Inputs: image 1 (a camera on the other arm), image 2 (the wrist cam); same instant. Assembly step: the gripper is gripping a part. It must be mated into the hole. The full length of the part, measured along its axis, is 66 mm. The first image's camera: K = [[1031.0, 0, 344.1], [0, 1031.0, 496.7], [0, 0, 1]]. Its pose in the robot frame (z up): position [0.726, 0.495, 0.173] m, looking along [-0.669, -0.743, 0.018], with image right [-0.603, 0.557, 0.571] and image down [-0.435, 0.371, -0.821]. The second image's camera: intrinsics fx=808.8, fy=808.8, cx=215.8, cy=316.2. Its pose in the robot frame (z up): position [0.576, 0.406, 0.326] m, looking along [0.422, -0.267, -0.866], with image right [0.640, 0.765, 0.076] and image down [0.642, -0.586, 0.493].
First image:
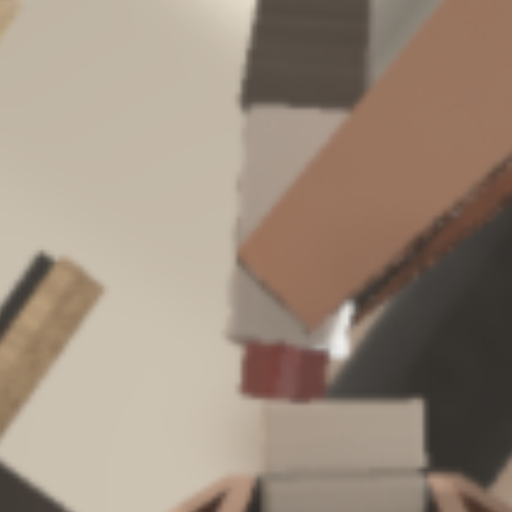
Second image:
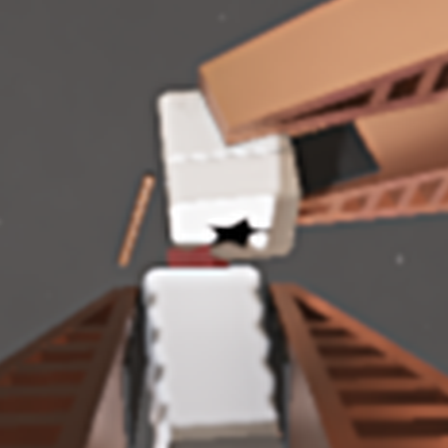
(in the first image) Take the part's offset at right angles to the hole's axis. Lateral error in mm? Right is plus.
-8.1 mm

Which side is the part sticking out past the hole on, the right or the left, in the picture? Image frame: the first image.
left

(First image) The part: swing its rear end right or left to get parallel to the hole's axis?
Left

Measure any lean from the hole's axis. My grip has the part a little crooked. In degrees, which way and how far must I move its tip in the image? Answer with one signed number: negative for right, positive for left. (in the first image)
-7.0°

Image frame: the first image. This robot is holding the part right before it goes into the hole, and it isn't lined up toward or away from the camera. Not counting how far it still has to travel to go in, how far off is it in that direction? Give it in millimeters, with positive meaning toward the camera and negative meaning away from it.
-7.7 mm

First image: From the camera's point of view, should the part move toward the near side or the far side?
Toward the near side.

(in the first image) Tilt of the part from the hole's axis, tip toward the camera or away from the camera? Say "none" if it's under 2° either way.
none

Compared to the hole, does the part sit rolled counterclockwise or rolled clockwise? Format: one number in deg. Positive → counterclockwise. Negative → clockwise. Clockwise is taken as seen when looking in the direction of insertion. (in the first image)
-8.1
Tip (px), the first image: (283,401)
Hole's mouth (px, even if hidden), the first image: (337,403)
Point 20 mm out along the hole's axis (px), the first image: (333,265)
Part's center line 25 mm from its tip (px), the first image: (298,236)
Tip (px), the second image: (193,260)
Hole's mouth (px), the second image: (235,233)
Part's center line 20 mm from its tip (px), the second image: (205,349)
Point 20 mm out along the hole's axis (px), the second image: (249,330)
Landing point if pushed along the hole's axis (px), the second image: (193,256)
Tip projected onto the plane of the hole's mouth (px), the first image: (283,406)

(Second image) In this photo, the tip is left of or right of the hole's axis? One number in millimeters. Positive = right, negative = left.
-8.6

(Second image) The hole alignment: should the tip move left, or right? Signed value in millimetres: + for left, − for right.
-8.6
